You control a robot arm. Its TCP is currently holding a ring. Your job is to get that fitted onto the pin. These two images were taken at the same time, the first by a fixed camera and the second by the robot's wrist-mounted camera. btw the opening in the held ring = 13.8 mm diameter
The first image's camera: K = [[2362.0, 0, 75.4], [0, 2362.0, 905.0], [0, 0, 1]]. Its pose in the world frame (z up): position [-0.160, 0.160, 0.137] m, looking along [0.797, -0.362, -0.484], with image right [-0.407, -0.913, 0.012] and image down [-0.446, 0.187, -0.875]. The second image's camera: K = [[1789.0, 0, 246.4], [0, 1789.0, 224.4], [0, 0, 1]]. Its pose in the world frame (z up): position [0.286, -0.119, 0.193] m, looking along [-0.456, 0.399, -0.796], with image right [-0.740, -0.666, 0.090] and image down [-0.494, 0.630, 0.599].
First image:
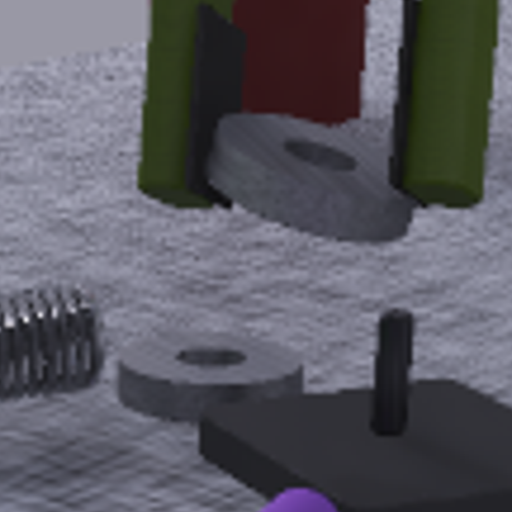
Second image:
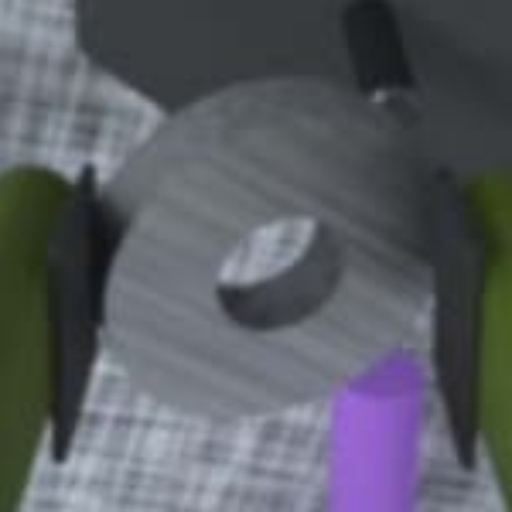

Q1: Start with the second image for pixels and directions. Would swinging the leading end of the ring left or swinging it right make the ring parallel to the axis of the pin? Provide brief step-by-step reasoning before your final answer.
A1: Leading end at (254, 230)
10 mm back along its center line: (290, 288)
If it were straight, that would be at (263, 292)
The difference has a component of 26.5 px right
At about 10.2 px/mm, that's 26.5 / 10.2 = 2.6 mm
Its tail end leans asin(2.6 / 10) = 15° that way, so its leading end points left
=> Right
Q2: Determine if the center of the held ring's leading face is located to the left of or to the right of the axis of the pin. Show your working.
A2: Leading end at (254, 230), pin at (394, 114)
Gap along the axis ≈ 17.9 mm
Pushed straight on, it lands at (239, 133)
Its miss has a component of 155.9 px left
Scale that way ≈ 9.08 px/mm
Offset = 155.9 / 9.08 = 17.2 mm
=> Left
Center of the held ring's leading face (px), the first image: (306, 199)
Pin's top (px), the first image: (397, 312)
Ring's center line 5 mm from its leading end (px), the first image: (315, 171)
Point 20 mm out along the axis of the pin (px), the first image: (406, 195)
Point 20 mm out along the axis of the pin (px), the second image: (425, 222)
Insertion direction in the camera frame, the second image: [-0.09, -0.60, 0.80]
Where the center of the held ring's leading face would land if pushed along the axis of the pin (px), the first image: (300, 303)
